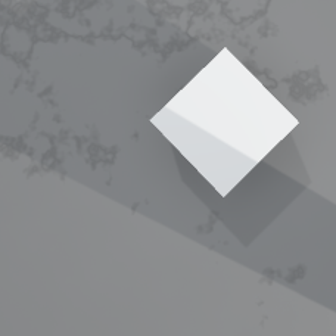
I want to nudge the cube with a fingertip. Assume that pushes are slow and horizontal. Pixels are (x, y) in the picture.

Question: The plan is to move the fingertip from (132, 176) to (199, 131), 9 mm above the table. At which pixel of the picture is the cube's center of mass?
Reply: (223, 119)

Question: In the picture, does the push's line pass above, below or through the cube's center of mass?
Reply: Through it

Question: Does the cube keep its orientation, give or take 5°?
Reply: Yes.
